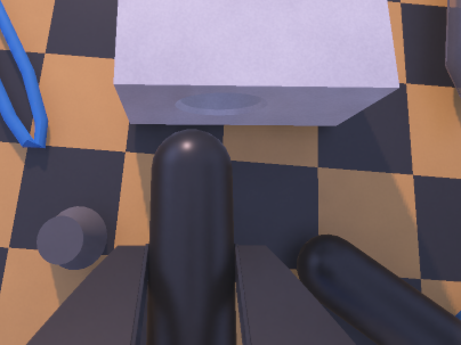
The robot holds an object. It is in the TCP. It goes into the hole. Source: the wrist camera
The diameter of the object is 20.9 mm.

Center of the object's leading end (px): [191, 130]
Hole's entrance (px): [221, 105]
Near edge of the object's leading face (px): [191, 129]
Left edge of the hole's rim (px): [180, 105]
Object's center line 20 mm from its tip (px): [191, 209]
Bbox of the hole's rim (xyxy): [180, 94, 262, 114]
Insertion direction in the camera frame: [0.00, -0.95, 0.31]
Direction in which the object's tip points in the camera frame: [0.00, -0.95, 0.31]
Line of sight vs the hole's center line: 75.9°
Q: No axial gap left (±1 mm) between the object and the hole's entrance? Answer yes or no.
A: No
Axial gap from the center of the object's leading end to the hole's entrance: 10.8 mm
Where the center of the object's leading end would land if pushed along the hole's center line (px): [191, 91]
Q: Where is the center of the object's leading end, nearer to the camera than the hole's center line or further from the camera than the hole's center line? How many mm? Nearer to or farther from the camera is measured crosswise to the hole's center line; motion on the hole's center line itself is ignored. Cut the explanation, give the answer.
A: Nearer, 15.4 mm
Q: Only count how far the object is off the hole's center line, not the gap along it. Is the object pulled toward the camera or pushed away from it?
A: pulled
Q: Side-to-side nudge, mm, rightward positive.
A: 8.4 mm
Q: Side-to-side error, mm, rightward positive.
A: -8.4 mm
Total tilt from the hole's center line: 0.0°
